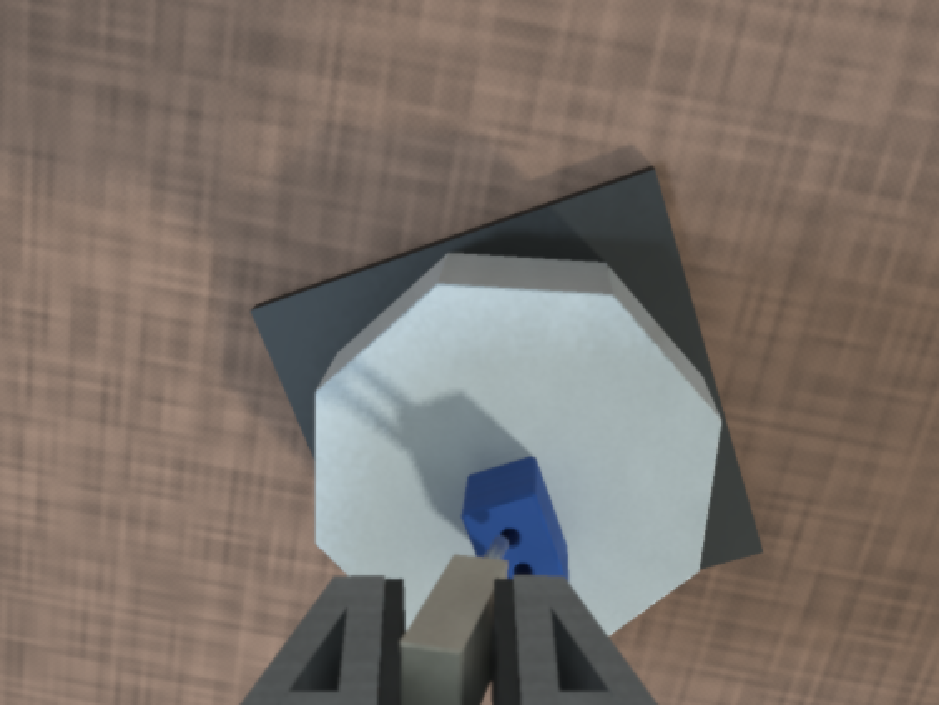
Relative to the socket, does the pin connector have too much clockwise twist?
Yes.

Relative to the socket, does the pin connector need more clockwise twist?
No.

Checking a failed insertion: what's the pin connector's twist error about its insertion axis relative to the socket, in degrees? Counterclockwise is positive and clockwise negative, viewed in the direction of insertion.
-20°

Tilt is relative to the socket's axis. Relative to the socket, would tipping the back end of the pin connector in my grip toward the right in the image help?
Yes

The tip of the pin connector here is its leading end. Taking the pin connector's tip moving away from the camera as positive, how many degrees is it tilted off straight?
3°

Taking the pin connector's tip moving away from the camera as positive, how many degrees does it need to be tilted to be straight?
-3°

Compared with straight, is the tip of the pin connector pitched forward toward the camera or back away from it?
The tip is pitched back away from the camera.

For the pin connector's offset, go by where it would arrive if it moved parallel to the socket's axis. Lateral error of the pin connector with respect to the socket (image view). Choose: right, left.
Left

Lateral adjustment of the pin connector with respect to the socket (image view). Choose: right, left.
Right
